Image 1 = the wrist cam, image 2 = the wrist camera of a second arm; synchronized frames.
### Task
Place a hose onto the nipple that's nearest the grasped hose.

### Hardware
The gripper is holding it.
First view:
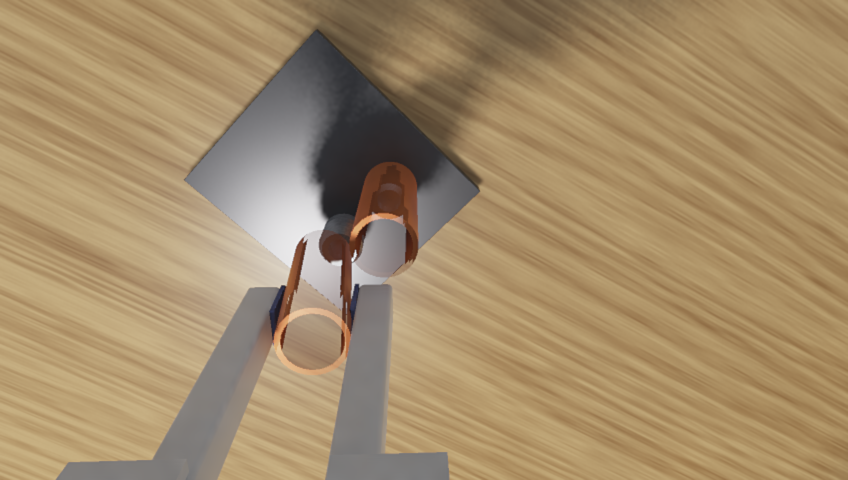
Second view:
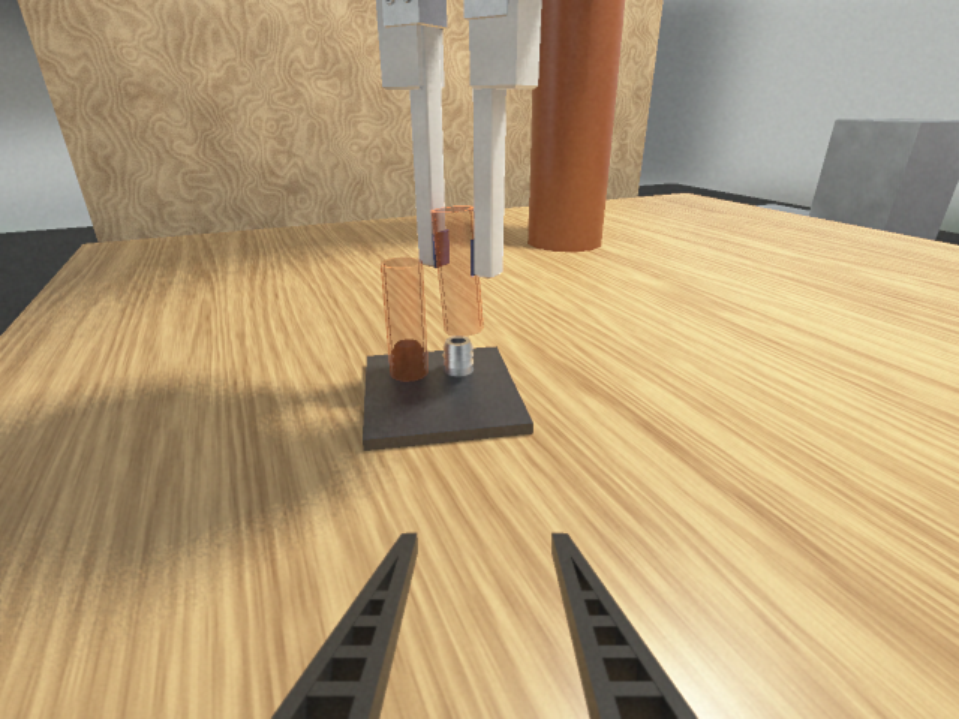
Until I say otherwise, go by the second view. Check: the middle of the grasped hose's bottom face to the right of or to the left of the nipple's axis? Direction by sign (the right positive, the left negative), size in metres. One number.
0.0029
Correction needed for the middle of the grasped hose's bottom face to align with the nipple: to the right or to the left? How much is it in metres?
left, 0.0029 m
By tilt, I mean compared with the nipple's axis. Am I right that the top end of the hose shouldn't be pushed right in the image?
No
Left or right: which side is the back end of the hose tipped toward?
Left
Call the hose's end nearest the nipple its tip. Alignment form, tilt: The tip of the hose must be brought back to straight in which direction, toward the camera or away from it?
The tip must be brought back 3° away from the camera.
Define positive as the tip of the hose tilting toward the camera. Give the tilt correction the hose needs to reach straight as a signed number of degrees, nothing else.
-3
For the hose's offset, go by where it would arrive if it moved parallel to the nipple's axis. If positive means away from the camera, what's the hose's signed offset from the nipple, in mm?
-3.2 mm
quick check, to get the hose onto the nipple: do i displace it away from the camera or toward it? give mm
away from the camera, 3.2 mm
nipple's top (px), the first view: [339, 250]
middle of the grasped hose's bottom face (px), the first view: [323, 256]
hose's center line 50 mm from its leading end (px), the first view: [313, 336]
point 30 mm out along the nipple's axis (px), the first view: [327, 291]
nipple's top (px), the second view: [457, 340]
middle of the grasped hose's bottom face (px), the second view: [464, 329]
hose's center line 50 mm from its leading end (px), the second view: [452, 215]
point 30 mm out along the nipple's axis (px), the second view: [456, 277]
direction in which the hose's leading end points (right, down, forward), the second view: [0.08, 0.91, 0.41]
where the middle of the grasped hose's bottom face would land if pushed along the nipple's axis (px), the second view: [464, 343]
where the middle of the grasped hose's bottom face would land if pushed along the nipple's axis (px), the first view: [326, 248]
